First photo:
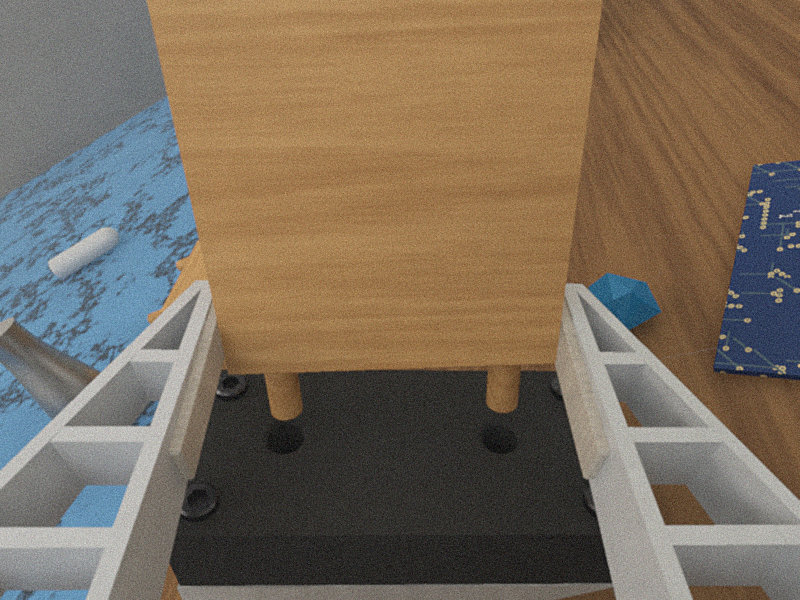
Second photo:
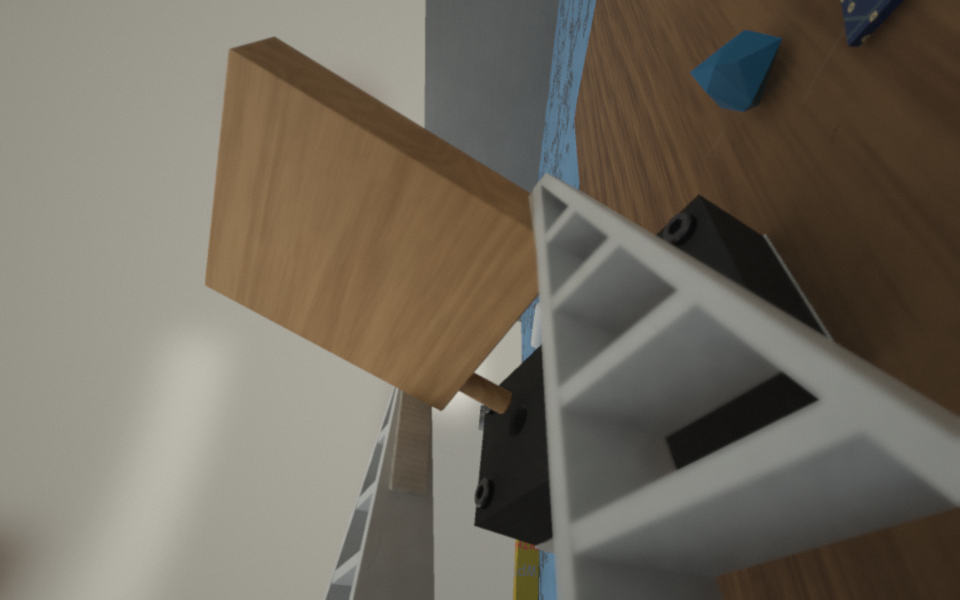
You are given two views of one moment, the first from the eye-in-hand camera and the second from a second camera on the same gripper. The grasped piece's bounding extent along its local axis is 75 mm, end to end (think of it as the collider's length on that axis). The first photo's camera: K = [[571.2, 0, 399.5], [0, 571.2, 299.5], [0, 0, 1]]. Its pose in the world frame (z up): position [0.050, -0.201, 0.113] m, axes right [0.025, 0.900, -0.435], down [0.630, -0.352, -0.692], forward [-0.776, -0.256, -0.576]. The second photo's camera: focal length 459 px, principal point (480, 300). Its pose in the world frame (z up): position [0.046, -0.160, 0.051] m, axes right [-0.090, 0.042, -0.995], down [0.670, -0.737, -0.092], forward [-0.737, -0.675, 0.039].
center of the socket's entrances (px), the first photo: (393, 436)
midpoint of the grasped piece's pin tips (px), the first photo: (394, 408)
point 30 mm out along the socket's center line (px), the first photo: (396, 315)
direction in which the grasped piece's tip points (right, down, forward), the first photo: [0.03, 0.87, 0.49]
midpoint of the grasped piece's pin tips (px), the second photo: (552, 358)
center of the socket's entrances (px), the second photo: (568, 378)
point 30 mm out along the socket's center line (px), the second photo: (444, 322)
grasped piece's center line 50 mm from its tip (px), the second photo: (345, 241)
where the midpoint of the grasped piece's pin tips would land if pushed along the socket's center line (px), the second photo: (568, 366)
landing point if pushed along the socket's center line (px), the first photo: (394, 422)

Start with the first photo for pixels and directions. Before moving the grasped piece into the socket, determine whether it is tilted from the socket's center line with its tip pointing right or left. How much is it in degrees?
right, 3.2 degrees

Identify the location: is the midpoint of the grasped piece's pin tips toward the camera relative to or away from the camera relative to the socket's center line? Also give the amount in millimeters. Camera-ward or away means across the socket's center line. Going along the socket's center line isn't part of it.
away, 3.3 mm

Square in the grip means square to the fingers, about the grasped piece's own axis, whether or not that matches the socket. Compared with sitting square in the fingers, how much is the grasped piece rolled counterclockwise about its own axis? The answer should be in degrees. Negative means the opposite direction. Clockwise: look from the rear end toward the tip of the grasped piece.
-0.2

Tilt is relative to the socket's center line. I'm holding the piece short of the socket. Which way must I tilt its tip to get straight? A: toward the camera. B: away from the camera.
B
